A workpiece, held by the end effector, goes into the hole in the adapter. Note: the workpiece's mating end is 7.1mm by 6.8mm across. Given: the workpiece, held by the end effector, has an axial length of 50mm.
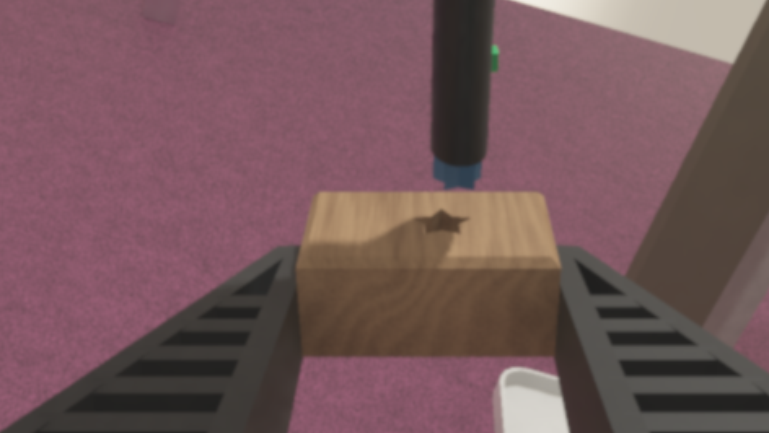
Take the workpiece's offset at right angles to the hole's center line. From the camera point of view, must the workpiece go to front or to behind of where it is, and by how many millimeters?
To front, 1 mm
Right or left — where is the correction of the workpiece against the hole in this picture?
Left
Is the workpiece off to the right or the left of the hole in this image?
The right
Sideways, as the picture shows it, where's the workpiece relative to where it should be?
Too far right
